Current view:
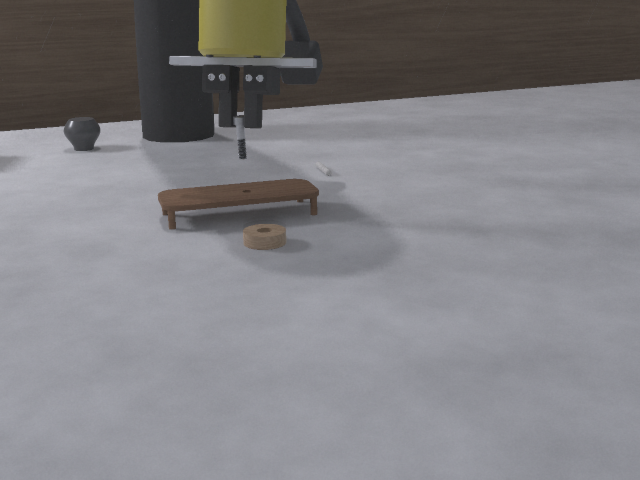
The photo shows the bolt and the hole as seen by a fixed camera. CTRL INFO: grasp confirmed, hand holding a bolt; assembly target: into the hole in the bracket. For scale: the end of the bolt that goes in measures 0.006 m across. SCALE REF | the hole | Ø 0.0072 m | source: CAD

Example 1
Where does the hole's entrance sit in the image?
(247,191)
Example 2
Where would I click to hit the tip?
(242,158)
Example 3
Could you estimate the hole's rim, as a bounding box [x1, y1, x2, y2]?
[242, 190, 252, 192]
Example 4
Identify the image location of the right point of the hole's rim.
(252,191)
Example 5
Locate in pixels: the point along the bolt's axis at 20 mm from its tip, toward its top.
(240,130)
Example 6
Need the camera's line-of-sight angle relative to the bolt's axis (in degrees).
78
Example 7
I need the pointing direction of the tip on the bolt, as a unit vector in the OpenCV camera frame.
[0.05, 0.95, 0.31]
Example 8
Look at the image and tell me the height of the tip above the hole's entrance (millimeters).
24
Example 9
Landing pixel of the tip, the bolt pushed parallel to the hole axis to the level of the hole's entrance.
(244,190)
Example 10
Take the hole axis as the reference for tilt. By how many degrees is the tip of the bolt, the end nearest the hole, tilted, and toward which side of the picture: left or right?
2° to the right
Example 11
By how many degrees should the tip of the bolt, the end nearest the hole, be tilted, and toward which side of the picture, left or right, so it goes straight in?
2° to the left
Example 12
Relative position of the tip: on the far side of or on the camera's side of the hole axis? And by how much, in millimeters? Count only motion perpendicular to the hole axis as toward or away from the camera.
Hard to tell from this view: somewhere between 0 mm and 12 mm to the far side. A closer look or another angle would help.
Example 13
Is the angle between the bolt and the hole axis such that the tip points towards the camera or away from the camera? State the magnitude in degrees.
1 deg towards
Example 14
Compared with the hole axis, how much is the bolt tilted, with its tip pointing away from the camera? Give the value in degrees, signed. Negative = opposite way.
-1
